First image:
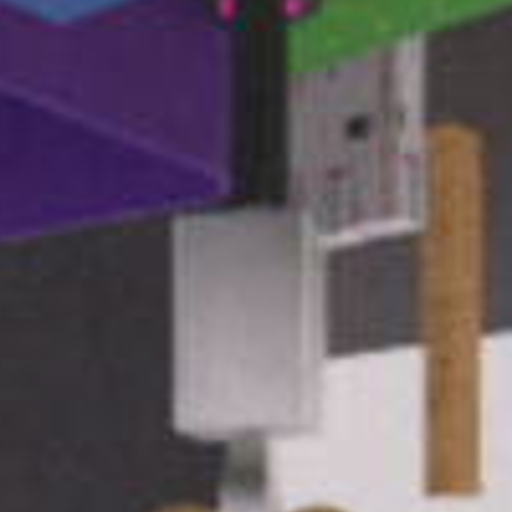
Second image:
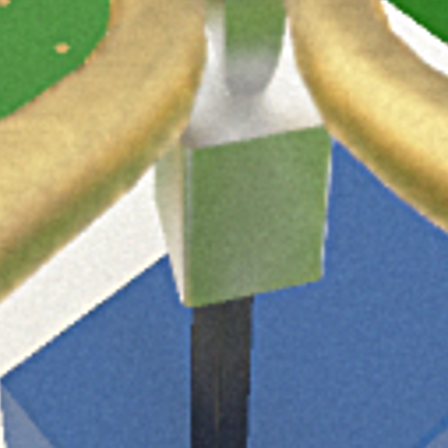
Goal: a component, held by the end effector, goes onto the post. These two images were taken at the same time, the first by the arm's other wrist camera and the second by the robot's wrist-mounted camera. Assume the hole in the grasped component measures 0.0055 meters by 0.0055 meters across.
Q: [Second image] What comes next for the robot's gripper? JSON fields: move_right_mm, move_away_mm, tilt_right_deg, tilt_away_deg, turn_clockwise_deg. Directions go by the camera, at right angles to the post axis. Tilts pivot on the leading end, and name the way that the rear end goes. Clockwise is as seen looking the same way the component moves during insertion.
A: {"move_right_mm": -1.2, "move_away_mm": 5.7, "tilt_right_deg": 0, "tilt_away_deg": 0, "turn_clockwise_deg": -27}
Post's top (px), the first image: [259, 211]
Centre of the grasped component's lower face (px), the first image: [251, 227]
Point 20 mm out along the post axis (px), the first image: [259, 390]
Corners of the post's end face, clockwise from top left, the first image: [227, 210], [262, 202], [291, 212], [256, 219]
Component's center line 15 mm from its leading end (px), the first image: [252, 366]
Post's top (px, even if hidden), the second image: [224, 207]
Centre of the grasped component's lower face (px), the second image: [235, 234]
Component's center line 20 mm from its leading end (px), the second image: [240, 92]
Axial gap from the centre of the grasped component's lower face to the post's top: 3 mm
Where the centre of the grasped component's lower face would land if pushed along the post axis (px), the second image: [235, 255]
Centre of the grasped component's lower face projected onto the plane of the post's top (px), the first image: [251, 197]
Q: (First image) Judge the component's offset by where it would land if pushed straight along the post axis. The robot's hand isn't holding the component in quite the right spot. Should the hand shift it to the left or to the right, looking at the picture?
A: It should shift it to the right.
